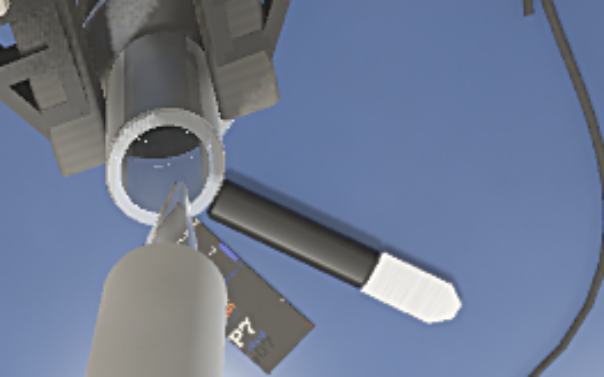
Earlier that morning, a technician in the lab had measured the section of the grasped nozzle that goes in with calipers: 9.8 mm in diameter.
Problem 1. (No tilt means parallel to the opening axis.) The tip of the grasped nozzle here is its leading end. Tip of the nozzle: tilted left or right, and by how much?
Right by 6°
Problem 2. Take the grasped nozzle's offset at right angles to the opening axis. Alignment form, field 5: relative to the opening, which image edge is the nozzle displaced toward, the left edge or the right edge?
Right edge
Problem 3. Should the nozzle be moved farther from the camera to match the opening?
No
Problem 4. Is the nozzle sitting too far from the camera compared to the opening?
Yes
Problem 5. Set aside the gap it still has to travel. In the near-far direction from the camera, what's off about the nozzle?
It's too far from the camera.
